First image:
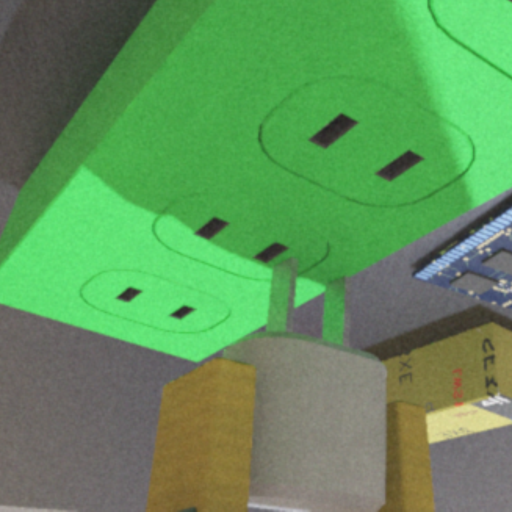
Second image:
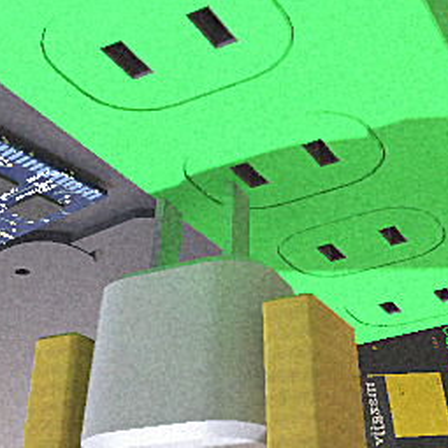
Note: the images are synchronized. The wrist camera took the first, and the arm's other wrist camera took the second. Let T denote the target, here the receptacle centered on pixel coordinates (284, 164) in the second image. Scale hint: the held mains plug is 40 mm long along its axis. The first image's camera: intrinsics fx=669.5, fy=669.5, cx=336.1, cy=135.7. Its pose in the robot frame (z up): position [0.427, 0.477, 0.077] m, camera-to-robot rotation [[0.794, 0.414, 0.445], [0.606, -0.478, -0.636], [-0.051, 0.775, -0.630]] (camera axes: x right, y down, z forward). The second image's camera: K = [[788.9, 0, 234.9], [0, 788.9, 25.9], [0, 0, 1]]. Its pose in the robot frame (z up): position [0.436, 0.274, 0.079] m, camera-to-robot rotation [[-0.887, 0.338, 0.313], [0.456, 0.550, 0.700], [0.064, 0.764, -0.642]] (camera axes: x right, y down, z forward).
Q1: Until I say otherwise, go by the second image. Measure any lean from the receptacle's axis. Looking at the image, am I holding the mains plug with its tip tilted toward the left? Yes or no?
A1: No
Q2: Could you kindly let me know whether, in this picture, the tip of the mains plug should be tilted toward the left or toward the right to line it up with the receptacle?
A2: The tip should be tilted toward the left.
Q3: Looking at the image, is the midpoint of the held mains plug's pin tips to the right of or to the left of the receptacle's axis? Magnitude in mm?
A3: Left, 13.7 mm
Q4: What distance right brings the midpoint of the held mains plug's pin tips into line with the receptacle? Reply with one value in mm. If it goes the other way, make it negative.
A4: +13.7
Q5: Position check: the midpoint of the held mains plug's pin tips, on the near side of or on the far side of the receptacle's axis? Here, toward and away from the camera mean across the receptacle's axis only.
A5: Far side
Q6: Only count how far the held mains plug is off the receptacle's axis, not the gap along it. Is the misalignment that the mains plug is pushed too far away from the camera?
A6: Yes
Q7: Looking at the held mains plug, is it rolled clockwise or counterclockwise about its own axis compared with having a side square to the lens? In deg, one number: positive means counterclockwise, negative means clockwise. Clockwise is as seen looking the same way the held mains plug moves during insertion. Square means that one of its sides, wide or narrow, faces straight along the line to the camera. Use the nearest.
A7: +29
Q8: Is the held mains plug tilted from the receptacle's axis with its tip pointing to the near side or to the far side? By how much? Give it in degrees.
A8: Far side, 2°
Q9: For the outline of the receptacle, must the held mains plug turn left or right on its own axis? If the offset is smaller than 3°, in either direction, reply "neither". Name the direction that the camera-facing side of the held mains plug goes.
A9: neither
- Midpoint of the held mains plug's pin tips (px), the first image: (312, 270)
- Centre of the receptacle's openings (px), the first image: (241, 241)
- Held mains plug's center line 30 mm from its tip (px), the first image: (300, 440)
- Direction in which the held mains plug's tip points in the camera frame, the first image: [0.05, -0.83, 0.55]
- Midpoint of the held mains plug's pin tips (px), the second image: (203, 196)
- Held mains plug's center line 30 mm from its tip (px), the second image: (192, 384)
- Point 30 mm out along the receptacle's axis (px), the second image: (307, 357)
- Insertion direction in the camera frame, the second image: [-0.06, -0.76, 0.64]
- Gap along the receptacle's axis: 0.8 mm
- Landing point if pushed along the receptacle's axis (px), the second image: (203, 192)
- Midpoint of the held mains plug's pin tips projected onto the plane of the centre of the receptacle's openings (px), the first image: (313, 267)
